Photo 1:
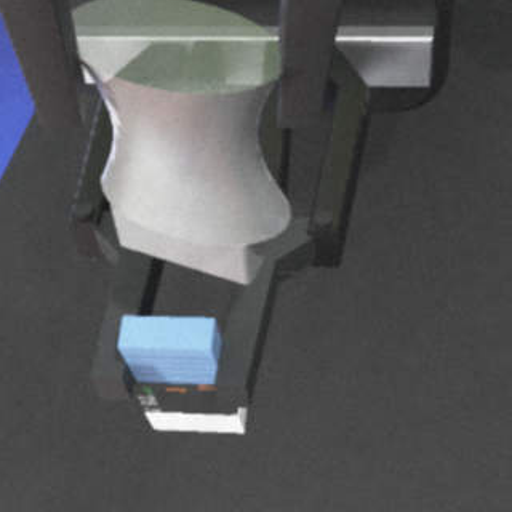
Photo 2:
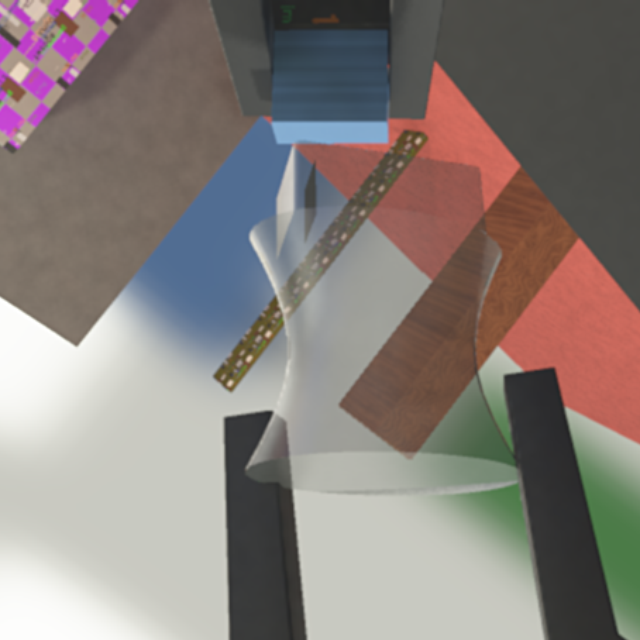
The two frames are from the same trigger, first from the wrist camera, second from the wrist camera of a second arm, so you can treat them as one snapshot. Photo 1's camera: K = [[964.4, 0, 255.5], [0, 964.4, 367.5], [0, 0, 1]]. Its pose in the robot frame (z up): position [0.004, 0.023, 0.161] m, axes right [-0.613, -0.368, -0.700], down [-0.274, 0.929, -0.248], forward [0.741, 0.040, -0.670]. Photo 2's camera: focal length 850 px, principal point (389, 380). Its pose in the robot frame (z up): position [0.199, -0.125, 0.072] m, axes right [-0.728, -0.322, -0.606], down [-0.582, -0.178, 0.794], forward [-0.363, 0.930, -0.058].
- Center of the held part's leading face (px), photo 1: (200, 236)
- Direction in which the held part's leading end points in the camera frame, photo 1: [0.05, 0.55, 0.83]
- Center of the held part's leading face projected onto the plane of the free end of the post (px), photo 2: (377, 89)
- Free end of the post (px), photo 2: (330, 132)
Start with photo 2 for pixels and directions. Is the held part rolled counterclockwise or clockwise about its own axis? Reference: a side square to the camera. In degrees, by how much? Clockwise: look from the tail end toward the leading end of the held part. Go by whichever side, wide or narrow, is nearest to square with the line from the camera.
17 deg clockwise
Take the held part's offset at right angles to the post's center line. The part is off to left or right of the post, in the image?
Right
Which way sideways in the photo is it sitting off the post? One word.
right
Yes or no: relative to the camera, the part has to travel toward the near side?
No
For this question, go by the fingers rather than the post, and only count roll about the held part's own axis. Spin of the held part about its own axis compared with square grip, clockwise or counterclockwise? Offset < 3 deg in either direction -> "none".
Clockwise
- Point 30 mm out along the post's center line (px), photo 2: (326, 287)
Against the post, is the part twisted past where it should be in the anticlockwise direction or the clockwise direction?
clockwise
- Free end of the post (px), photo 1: (166, 332)
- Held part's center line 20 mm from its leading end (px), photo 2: (381, 292)
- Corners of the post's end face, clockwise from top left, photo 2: (271, 122), (387, 121), (388, 143), (277, 143)
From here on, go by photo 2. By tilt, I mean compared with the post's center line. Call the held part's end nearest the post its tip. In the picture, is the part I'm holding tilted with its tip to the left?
Yes
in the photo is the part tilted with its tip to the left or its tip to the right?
left
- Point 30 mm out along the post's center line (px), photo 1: (134, 261)
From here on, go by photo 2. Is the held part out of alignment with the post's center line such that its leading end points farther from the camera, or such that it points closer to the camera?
Farther
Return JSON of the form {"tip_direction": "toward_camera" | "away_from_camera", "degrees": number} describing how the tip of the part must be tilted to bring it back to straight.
{"tip_direction": "toward_camera", "degrees": 9}
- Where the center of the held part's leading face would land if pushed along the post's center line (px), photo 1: (213, 278)
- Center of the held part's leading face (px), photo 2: (376, 183)
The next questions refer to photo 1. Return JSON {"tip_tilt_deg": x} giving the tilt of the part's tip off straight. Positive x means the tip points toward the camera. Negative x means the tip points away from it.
{"tip_tilt_deg": 6}
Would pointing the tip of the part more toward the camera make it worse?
Yes
